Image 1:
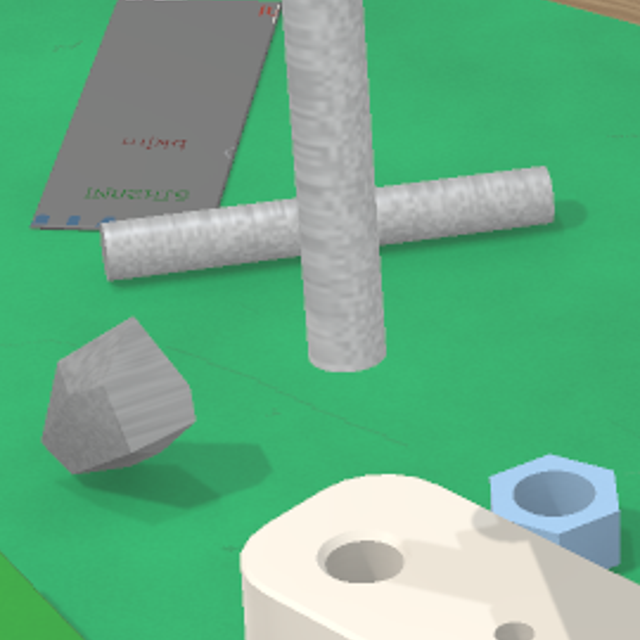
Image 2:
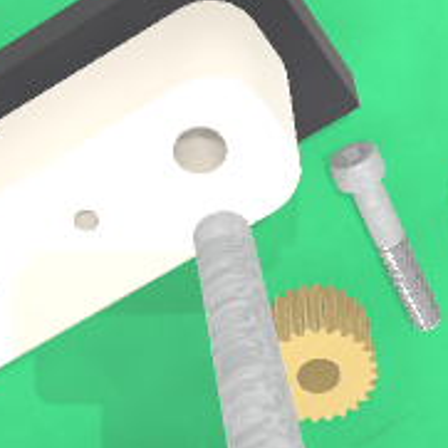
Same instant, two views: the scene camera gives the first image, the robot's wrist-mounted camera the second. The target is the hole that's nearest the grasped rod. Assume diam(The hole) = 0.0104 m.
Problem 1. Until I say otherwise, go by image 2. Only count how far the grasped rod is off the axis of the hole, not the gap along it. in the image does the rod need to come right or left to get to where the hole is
left

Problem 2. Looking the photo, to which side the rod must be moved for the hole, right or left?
Left

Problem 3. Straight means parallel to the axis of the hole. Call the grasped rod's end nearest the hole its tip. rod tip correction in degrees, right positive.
5
